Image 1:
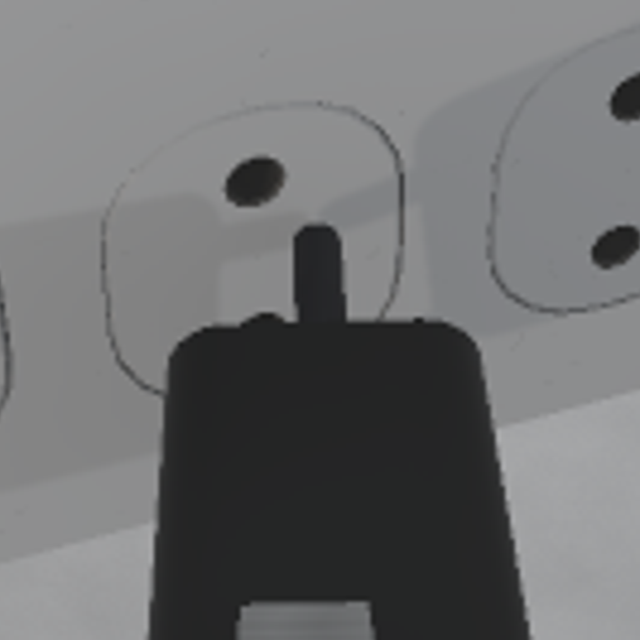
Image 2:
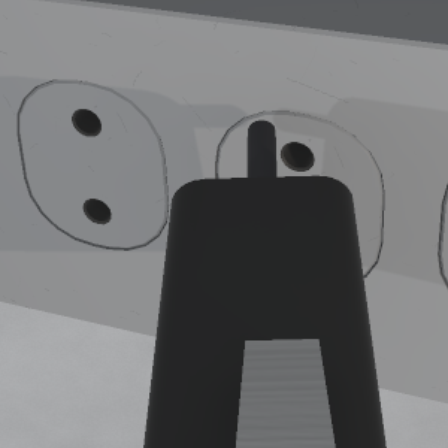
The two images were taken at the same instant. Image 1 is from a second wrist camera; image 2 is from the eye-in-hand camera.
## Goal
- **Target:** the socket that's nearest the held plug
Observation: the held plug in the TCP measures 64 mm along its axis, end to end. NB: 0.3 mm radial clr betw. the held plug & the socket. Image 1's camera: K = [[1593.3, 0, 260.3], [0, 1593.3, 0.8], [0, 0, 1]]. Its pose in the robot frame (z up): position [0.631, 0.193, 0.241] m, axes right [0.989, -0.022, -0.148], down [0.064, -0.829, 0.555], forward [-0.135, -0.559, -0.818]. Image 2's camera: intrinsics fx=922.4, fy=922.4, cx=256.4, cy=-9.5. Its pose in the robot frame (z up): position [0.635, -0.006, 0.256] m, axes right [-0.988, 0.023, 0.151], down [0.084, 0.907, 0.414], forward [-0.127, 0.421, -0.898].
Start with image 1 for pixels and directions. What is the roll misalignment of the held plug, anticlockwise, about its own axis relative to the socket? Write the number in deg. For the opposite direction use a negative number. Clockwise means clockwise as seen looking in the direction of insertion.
0
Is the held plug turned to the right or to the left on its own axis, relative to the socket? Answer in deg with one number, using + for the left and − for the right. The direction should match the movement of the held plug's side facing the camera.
0
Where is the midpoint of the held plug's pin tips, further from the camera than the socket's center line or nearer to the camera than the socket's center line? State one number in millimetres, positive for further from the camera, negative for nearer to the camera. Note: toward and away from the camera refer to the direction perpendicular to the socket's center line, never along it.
7.8
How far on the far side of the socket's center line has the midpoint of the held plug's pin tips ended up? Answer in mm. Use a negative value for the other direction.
7.8
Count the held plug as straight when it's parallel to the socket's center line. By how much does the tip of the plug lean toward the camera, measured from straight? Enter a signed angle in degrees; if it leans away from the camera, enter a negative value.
-10°
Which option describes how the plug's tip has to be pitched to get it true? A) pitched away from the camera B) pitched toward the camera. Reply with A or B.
B
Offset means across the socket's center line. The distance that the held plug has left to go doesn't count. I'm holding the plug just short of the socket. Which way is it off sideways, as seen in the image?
Right.
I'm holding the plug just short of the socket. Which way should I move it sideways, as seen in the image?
Left.
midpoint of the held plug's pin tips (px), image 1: (318, 319)
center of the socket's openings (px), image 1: (257, 261)
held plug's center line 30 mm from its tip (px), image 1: (331, 578)
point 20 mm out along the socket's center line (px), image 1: (331, 421)
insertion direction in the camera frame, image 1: [-0.30, -0.53, 0.79]
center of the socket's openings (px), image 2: (297, 204)
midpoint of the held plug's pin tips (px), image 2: (263, 176)
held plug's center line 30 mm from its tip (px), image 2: (265, 325)
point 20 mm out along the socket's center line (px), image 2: (262, 287)
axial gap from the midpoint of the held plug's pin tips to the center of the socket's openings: 2.6 mm
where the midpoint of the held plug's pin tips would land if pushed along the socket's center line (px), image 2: (268, 166)
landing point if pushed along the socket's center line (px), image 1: (309, 300)
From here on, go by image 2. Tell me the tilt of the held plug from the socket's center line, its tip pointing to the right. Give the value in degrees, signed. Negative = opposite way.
-18
